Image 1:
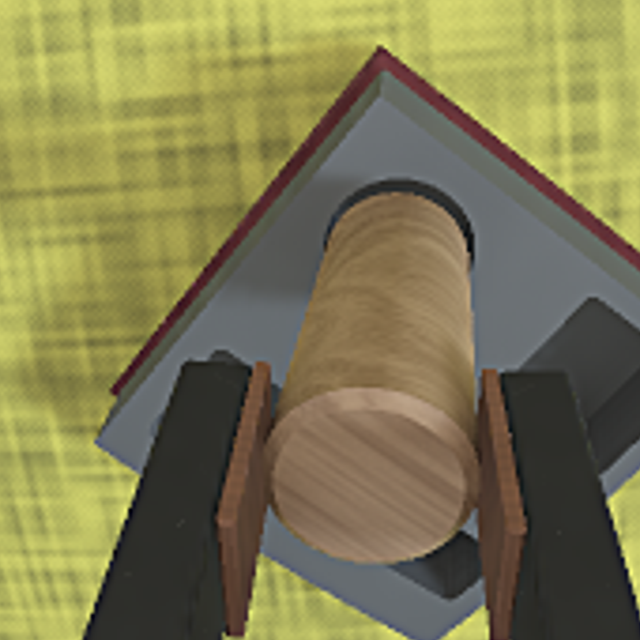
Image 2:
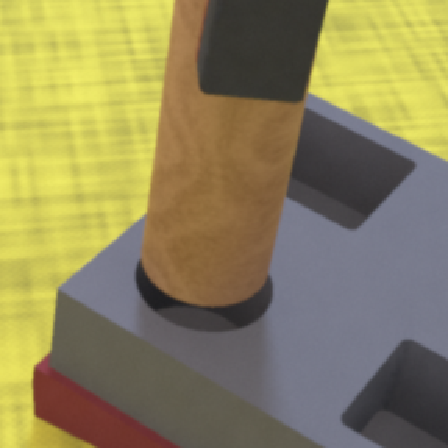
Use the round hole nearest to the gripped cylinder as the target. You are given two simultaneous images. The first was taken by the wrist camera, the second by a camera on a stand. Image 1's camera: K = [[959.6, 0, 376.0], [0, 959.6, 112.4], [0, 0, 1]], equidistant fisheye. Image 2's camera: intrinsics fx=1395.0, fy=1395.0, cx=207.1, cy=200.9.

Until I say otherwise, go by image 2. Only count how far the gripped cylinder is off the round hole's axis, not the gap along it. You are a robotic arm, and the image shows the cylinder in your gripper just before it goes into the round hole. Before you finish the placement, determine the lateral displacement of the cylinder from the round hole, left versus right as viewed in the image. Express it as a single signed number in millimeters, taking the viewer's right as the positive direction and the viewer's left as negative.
-1 mm
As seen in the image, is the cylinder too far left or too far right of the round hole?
Too far left
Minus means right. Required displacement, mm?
-1 mm
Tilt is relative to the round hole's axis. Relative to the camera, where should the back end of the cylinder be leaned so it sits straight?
Away from the camera
